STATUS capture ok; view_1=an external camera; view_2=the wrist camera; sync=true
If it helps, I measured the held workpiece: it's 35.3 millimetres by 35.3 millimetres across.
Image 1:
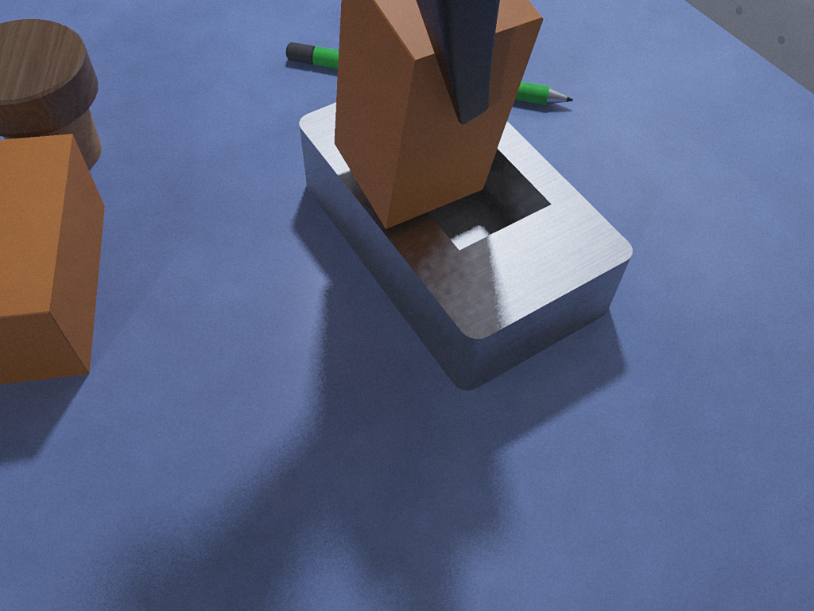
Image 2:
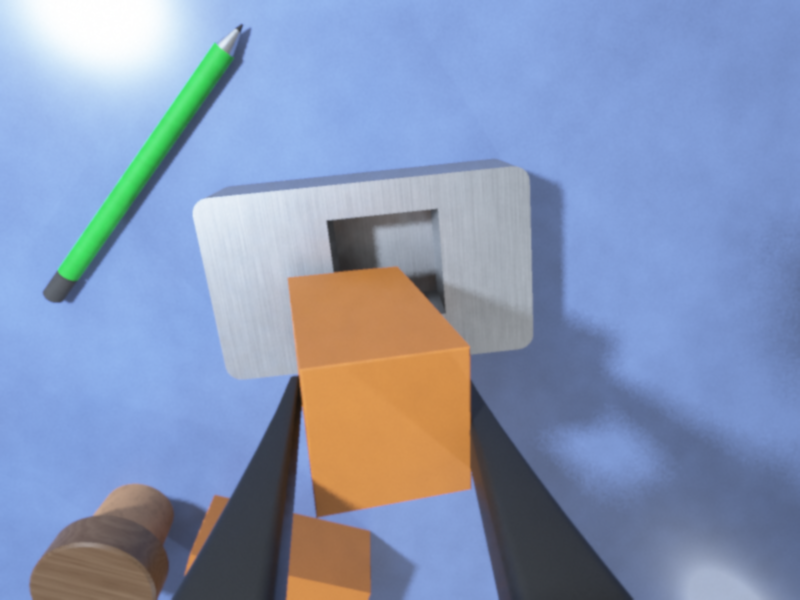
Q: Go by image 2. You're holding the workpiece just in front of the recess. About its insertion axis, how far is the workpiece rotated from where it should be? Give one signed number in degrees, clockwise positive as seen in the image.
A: +3°
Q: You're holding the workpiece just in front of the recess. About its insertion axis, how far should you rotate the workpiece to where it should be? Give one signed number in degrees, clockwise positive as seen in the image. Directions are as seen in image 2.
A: -3°
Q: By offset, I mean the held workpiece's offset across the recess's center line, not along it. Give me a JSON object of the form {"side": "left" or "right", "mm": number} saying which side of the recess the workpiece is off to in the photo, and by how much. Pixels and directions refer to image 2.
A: {"side": "left", "mm": 13.2}
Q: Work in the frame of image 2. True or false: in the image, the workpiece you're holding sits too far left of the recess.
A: True
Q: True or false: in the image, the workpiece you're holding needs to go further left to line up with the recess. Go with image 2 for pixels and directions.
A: False
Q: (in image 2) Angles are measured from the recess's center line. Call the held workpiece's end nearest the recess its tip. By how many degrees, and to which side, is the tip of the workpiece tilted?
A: 10° to the left
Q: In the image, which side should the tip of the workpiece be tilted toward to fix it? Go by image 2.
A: Right
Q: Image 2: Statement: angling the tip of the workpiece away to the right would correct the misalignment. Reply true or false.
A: true
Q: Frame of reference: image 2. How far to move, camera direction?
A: 17.3 mm toward the camera.
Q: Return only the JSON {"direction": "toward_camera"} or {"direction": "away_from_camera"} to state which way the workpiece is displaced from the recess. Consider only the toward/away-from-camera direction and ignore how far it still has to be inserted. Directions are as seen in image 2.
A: {"direction": "away_from_camera"}
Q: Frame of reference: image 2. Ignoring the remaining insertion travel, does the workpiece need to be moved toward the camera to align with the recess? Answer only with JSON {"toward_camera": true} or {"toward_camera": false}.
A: {"toward_camera": true}
